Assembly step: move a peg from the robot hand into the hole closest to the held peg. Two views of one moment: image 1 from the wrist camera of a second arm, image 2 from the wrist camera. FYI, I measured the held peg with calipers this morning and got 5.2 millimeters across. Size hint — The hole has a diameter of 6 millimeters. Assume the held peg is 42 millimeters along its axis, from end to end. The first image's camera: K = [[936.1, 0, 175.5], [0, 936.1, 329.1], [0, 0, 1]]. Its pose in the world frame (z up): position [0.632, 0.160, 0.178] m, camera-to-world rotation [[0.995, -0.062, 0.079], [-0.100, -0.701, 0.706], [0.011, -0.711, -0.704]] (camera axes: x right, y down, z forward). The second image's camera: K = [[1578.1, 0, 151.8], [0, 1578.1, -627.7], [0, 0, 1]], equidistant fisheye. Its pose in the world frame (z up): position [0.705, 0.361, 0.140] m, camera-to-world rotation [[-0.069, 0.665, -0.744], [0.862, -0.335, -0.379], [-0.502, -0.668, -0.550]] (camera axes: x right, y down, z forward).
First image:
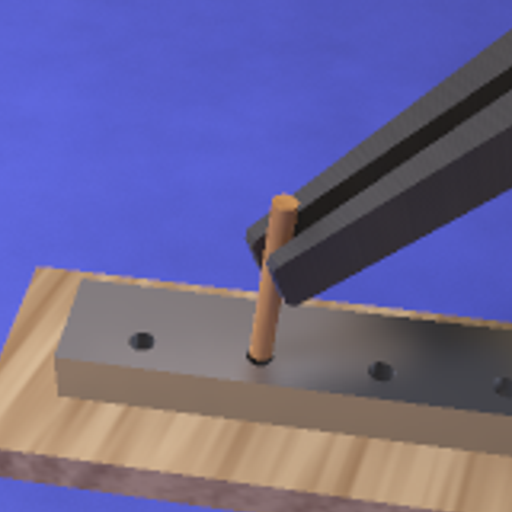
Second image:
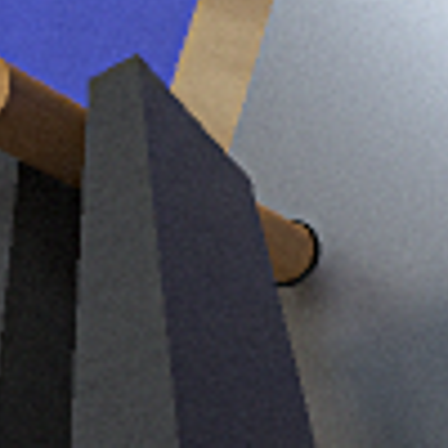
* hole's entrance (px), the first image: (260, 356)
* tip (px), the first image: (261, 351)
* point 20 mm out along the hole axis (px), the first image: (267, 291)
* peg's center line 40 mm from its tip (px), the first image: (283, 210)
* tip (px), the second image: (284, 252)
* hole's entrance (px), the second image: (286, 253)
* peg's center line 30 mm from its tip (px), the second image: (81, 149)
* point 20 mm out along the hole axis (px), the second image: (163, 182)
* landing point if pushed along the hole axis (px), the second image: (290, 255)
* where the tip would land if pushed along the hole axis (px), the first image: (260, 355)
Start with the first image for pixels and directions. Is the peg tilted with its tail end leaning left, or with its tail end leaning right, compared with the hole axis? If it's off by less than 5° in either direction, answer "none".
none
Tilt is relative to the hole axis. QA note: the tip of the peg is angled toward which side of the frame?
Left
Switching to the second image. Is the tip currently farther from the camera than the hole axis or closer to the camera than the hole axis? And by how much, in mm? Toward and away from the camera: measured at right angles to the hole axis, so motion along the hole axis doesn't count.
closer, 0.4 mm
